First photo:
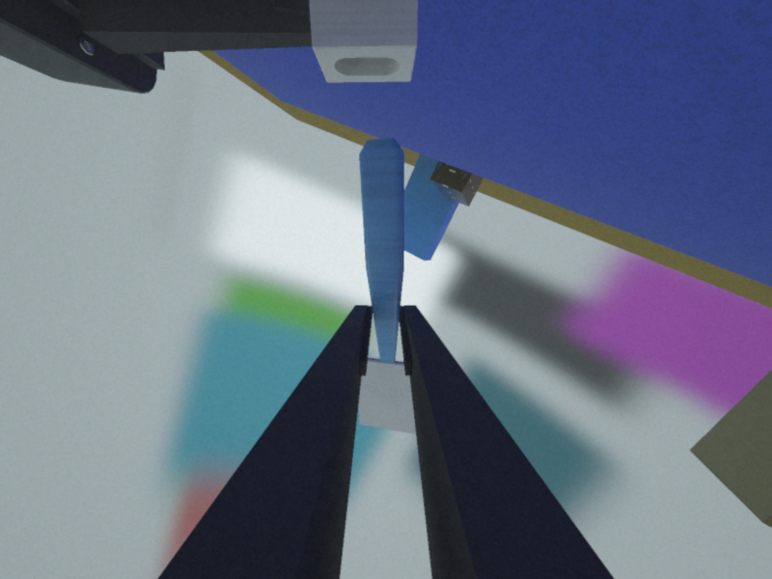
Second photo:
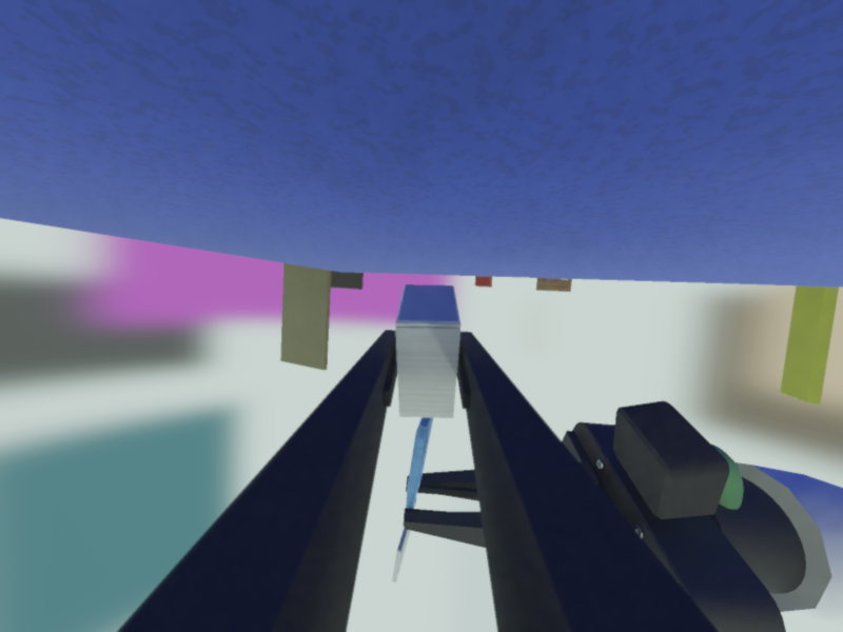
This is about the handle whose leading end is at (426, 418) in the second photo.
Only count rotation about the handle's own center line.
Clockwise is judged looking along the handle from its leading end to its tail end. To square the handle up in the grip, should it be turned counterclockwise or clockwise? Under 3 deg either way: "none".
Counterclockwise

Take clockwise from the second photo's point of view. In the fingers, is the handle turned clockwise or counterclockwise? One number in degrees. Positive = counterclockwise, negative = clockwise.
-14
